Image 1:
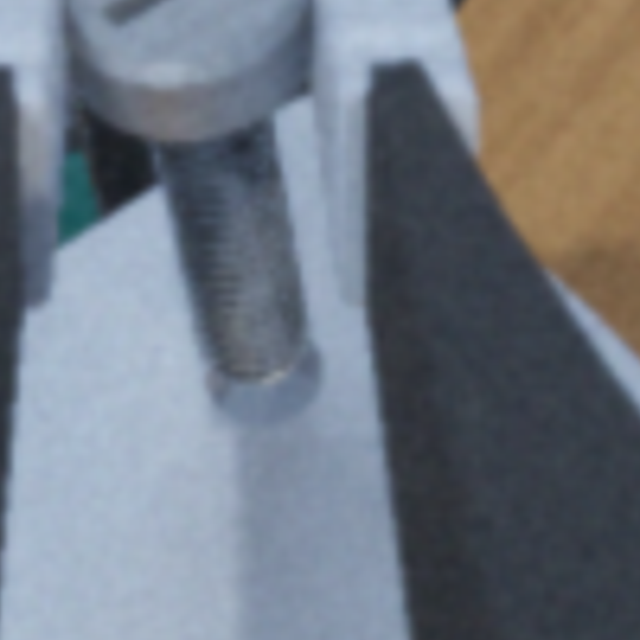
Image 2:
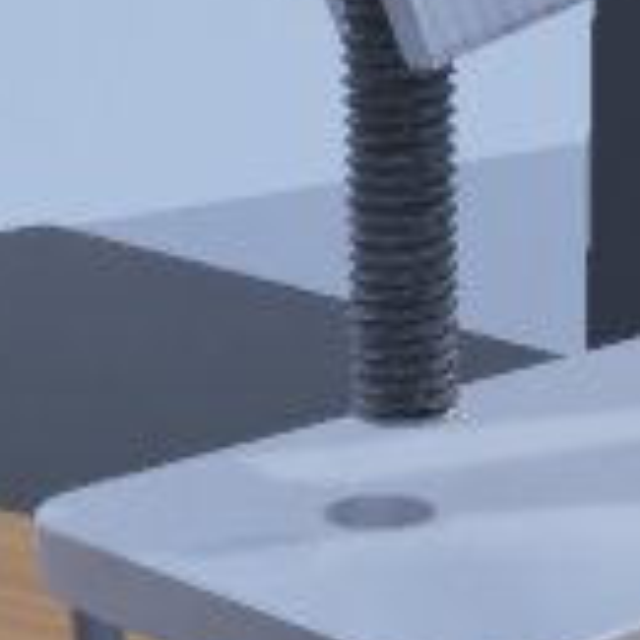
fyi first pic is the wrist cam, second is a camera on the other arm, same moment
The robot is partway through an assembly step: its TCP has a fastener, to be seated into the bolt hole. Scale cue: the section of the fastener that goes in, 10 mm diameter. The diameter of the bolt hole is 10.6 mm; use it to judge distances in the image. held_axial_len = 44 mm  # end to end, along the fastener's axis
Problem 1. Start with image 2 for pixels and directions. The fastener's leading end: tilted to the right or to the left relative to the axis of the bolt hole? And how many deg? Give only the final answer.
0 degrees
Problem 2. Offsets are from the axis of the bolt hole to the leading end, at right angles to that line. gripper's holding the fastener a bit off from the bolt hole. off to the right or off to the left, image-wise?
to the right
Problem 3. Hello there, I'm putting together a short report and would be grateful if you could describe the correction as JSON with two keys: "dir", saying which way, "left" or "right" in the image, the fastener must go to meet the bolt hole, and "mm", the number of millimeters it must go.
{"dir": "left", "mm": 2.7}
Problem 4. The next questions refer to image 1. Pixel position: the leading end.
(254, 338)
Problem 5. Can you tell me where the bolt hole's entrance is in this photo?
(264, 372)
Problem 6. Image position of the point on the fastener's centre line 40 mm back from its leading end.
(188, 12)
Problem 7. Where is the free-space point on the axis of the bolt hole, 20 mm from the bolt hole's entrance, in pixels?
(235, 228)
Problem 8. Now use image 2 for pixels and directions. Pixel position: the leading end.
(405, 414)
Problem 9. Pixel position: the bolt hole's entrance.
(378, 511)
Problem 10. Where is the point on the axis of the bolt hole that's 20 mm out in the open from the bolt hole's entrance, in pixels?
(372, 289)
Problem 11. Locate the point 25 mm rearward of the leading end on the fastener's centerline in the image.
(399, 119)
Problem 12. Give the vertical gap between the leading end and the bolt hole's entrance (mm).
8.8 mm
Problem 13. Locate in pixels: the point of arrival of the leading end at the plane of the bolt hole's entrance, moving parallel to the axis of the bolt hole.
(407, 509)
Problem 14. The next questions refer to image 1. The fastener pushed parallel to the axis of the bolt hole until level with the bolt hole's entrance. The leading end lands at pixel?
(266, 400)
